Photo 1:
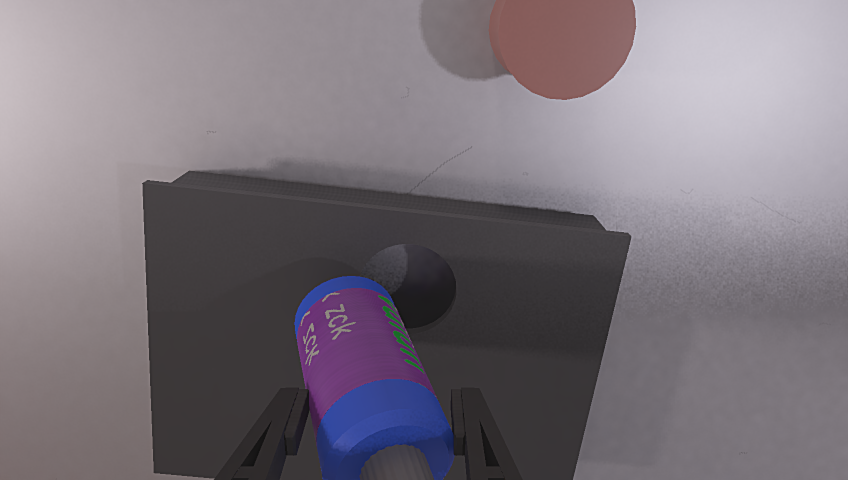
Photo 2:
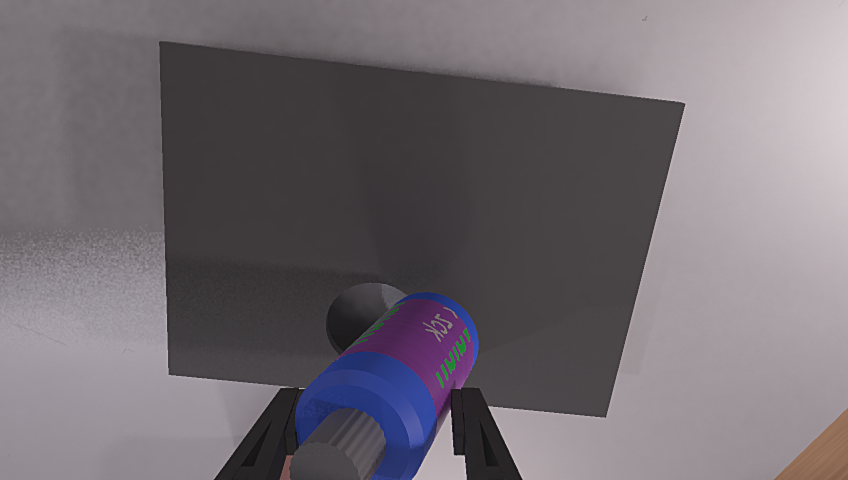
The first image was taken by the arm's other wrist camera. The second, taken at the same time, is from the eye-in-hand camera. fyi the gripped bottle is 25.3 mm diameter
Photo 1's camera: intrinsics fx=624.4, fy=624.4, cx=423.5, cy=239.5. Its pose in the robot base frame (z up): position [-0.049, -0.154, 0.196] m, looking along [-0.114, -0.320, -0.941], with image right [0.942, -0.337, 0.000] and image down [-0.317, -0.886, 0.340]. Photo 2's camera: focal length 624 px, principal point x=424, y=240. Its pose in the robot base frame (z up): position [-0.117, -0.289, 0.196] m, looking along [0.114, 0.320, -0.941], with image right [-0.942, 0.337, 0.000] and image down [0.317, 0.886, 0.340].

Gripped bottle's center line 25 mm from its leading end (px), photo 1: x=364, y=377
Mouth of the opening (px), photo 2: x=373, y=326
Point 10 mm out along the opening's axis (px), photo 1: x=406, y=306
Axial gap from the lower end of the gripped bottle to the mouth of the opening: 10.3 mm
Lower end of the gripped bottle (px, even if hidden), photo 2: x=431, y=337
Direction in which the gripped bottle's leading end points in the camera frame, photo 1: [-0.28, -0.44, 0.85]
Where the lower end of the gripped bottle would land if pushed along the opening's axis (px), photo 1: x=349, y=298
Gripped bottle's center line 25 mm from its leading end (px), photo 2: x=401, y=377
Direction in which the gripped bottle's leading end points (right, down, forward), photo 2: [0.28, -0.21, 0.94]
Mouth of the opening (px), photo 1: x=407, y=290
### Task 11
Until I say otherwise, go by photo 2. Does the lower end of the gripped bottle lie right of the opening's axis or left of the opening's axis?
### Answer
Right
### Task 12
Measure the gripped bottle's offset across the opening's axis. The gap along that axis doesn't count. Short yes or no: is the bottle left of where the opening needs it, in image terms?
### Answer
No
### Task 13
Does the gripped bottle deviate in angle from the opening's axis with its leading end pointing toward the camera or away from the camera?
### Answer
Away
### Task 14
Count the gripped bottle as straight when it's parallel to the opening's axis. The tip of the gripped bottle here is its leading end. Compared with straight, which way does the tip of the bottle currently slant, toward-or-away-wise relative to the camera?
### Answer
Away from the camera
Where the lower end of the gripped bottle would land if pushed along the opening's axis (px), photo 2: x=431, y=318
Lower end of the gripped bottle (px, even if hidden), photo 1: x=344, y=315
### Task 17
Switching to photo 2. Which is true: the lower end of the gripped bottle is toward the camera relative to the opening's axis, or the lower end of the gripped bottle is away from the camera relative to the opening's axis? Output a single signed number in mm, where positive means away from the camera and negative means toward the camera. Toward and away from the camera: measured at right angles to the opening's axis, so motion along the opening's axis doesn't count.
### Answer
-3.6
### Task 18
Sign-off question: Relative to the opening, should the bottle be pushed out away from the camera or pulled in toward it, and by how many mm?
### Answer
Out away from the camera, 3.6 mm
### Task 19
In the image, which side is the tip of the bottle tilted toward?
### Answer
Right
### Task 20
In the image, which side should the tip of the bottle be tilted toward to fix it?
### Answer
Left
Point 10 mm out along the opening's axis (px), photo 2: x=370, y=345
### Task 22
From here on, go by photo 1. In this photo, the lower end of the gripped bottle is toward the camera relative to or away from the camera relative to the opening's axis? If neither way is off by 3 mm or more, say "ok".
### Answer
Away
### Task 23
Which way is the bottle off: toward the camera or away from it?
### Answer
Away from the camera, 5.1 mm.
